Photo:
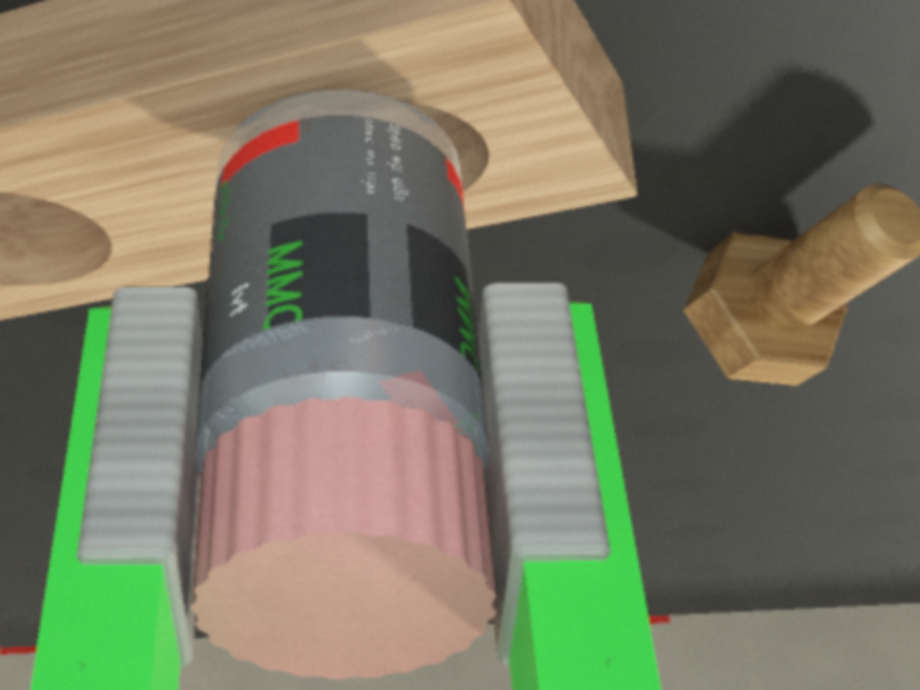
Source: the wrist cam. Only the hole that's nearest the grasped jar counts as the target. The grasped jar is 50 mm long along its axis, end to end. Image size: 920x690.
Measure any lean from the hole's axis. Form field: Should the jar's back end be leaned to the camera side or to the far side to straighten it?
The back end should be leaned 16° to the far side.
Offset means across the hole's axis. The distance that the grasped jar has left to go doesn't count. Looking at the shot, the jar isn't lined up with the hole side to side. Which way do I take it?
Right
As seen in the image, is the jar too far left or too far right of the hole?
Too far left
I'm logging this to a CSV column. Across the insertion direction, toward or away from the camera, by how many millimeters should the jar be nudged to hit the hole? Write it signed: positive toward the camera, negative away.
-5
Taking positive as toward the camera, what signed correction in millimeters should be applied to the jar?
-5 mm
